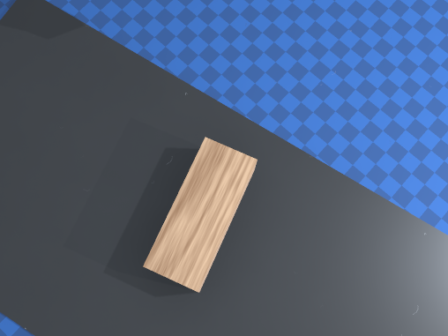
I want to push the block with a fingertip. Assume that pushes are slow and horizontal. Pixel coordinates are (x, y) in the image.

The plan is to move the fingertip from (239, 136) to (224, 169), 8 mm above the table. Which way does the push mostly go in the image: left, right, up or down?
down

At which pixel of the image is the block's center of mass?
(202, 215)

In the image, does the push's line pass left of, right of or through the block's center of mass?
Through it

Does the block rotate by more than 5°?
No.
